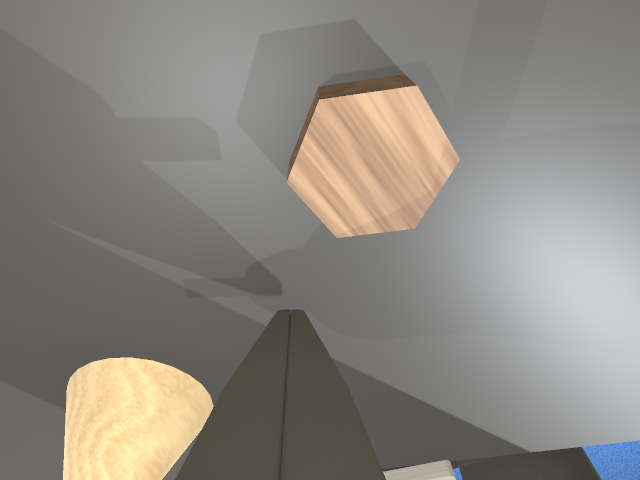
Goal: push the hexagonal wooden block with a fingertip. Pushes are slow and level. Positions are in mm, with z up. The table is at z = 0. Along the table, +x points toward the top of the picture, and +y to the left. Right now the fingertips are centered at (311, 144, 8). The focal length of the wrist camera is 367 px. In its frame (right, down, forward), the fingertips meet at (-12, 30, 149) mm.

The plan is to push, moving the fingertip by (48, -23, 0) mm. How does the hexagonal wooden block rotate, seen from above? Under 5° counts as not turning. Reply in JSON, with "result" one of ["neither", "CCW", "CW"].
{"result": "neither"}
